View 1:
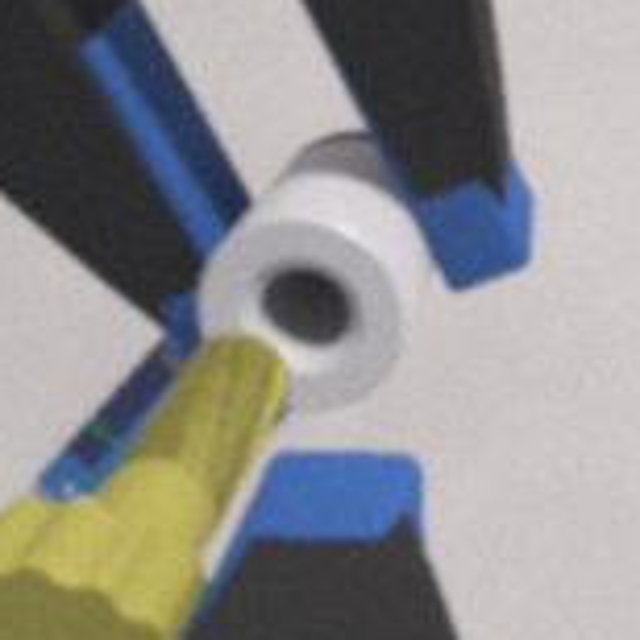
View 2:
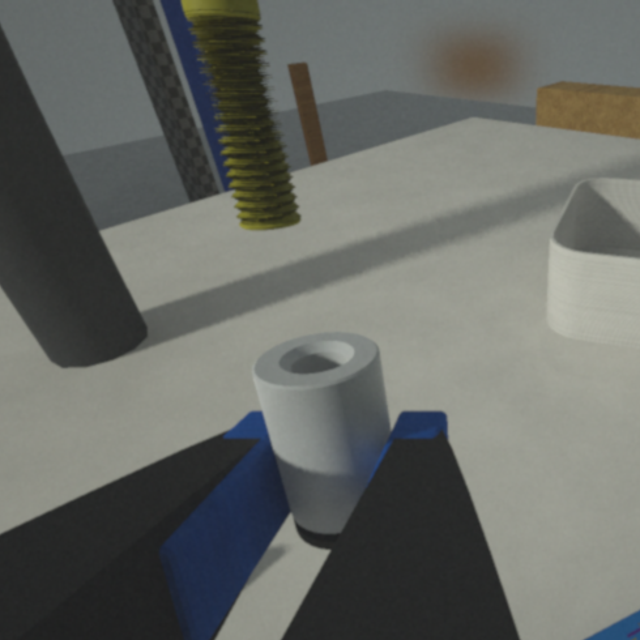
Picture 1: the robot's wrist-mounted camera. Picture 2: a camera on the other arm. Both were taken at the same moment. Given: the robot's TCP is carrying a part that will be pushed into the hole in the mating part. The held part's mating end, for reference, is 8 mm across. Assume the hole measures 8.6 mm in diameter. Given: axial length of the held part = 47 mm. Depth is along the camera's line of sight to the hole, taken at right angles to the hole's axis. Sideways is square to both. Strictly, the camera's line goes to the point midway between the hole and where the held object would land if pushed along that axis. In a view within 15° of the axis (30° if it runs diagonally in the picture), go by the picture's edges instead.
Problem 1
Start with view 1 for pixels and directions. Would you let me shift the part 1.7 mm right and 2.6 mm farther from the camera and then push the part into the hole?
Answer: Yes. It's already straight, so go ahead.
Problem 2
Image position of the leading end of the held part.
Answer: (242, 375)
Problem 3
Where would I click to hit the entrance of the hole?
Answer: (301, 316)
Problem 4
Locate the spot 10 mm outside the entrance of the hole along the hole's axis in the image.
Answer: (277, 357)
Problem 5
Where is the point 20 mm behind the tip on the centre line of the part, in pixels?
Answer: (170, 490)
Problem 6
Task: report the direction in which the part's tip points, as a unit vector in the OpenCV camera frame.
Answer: [0.00, -0.33, 0.94]
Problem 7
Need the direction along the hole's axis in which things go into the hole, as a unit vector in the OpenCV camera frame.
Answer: [0.00, -0.33, 0.94]
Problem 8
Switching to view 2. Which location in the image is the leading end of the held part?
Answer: (271, 224)
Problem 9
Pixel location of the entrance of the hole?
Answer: (317, 356)
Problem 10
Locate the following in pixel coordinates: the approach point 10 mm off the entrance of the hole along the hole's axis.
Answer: (304, 297)
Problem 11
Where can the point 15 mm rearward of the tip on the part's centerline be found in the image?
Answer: (242, 99)
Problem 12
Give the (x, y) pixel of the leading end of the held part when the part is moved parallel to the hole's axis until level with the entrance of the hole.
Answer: (303, 365)
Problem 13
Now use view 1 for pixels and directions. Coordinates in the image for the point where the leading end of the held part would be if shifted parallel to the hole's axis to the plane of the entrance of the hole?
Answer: (299, 284)
